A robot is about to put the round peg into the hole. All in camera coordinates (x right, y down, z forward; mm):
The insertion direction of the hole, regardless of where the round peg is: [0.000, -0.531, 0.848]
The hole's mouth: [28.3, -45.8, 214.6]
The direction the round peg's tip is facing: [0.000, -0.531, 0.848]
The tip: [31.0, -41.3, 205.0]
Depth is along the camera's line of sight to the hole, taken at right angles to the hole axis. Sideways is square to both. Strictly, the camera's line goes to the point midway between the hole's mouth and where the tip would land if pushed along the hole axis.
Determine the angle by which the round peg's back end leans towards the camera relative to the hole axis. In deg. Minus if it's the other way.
0
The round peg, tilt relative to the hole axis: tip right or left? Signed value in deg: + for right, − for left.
0
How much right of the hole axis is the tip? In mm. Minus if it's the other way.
3.0
